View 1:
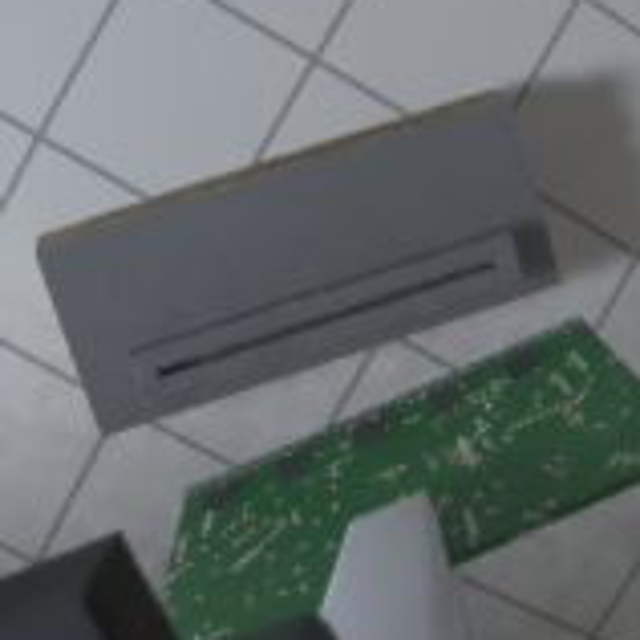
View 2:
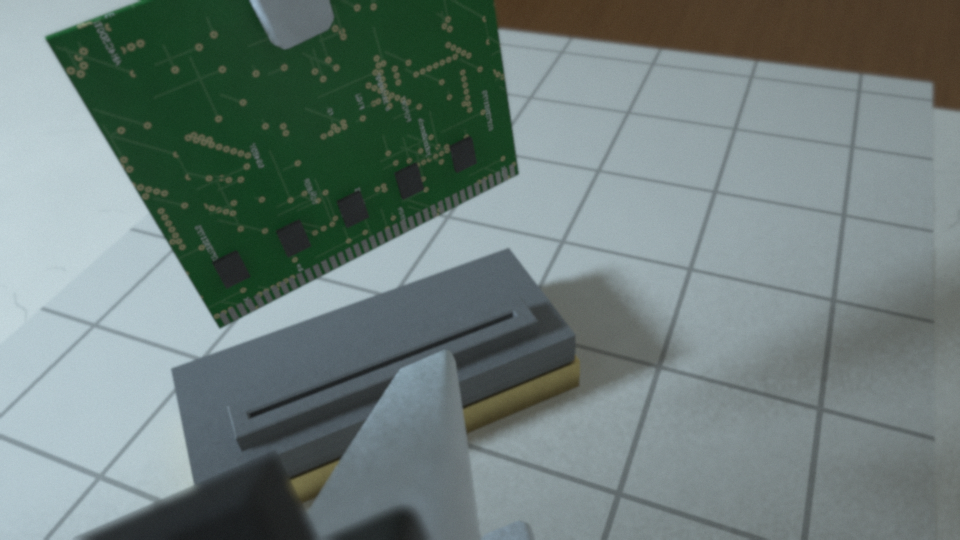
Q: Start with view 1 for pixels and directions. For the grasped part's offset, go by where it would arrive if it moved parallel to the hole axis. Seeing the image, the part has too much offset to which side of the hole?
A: The right
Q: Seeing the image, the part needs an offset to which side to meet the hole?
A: The left
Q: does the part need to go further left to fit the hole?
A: yes
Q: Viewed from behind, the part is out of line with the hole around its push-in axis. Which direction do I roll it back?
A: Clockwise
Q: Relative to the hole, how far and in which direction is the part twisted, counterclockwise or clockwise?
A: It's twisted 7° counterclockwise.
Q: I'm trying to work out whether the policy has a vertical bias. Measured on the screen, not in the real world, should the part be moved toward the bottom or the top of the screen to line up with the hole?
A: Top
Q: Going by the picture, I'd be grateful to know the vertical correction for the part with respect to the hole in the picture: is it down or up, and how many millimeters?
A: Up, 6.2 mm
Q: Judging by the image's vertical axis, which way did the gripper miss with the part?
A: Down
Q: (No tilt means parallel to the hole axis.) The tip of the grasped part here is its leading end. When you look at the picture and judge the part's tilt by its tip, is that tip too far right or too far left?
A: The tip is too far right.
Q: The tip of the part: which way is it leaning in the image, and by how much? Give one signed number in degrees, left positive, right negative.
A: -5°
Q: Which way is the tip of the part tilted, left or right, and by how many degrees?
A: Right, 5 degrees
